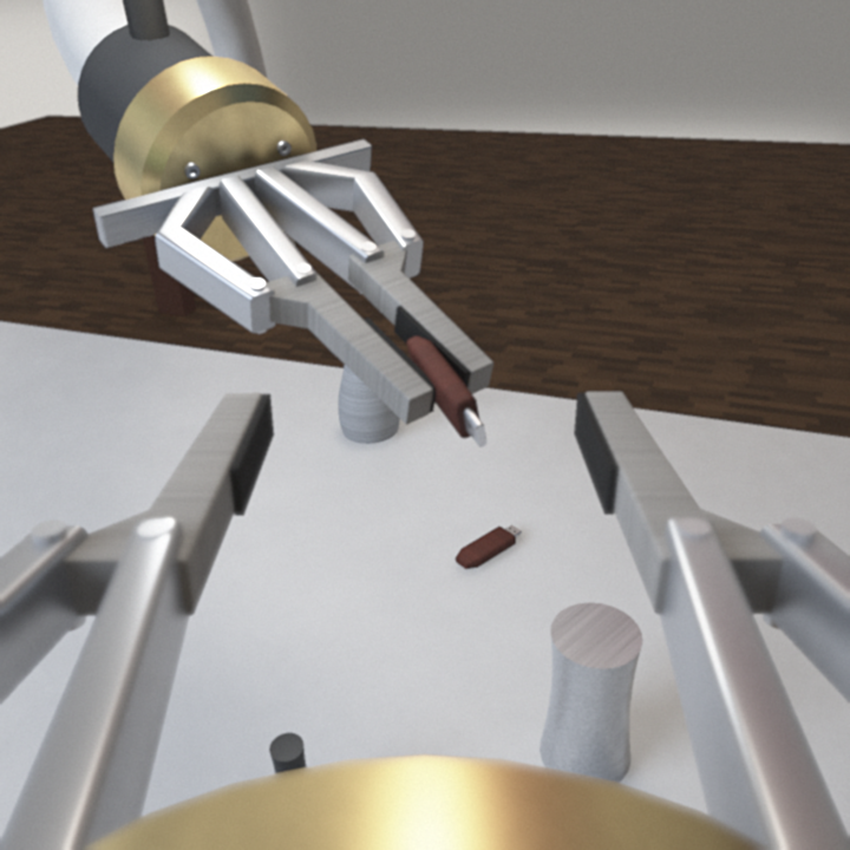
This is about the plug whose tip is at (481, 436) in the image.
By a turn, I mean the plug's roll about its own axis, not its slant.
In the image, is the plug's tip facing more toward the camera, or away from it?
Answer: toward
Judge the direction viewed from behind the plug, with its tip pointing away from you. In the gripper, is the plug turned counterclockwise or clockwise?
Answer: clockwise
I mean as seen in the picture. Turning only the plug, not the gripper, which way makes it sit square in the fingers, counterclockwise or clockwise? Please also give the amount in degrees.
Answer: 13 degrees clockwise
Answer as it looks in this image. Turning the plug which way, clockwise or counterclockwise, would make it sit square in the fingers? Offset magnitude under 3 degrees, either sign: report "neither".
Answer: clockwise
